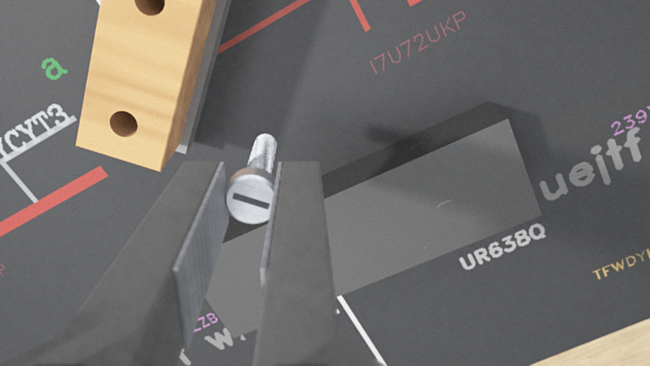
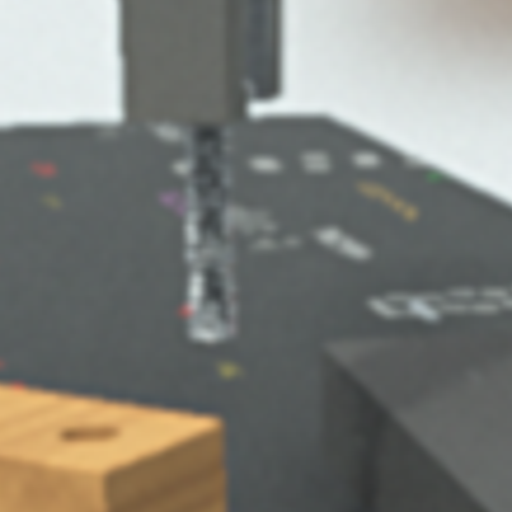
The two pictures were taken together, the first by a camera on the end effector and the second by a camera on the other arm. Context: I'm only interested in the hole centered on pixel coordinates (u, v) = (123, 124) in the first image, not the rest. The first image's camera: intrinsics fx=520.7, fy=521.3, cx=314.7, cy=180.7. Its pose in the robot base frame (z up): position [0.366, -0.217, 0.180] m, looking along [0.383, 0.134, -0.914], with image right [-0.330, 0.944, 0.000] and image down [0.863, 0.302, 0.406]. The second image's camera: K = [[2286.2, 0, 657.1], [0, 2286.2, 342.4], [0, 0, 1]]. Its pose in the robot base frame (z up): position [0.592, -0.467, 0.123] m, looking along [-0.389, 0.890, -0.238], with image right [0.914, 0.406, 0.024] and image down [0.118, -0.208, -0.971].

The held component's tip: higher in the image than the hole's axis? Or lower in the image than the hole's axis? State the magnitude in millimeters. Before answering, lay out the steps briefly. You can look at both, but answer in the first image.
Leading end at [265, 143], hole at [123, 124]
Gap along the axis ≈ 3.1 mm
Pushed straight in, it lands at [266, 139]
Its miss has a component of 15.7 px toward the bottom of the picture
Scale that way ≈ 3.52 px/mm
Offset = 15.7 / 3.52 = 4.5 mm
Answer: Lower, 4.5 mm

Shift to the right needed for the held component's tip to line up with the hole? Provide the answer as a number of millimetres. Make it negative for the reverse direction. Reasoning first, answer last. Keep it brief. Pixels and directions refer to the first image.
Leading end at [265, 143], hole at [123, 124]
Gap along the axis ≈ 3.1 mm
Pushed straight in, it lands at [266, 139]
Its miss has a component of 141.6 px to the right
Scale that way ≈ 3.67 px/mm
Offset = 141.6 / 3.67 = 38.6 mm
Answer: -38.6
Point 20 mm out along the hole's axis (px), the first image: [95, 150]
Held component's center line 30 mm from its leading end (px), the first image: [253, 190]
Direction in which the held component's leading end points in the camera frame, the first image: [0.00, -0.41, 0.91]
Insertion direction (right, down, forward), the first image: [0.00, -0.41, 0.91]
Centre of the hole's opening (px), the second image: [90, 433]
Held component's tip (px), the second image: [212, 335]
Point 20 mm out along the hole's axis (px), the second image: [84, 270]
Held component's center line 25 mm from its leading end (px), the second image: [208, 153]
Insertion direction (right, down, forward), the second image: [-0.02, 0.97, 0.24]
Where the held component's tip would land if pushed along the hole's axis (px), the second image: [213, 357]

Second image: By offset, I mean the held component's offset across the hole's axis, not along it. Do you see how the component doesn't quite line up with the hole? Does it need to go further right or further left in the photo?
It needs to go further left.
